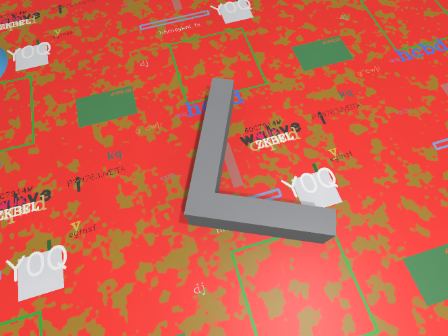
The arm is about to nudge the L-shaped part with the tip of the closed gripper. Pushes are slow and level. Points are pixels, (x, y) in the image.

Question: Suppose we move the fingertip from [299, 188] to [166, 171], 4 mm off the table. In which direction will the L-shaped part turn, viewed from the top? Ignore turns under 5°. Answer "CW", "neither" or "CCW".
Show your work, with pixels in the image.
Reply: In the image, it goes mostly left.
The center of mass is at [235, 176]. Projected to the push's height, it's at [235, 181].
The push's line passes through the center of mass.
Pushing left, through the center of mass, slides it with almost no turn.
Answer: neither
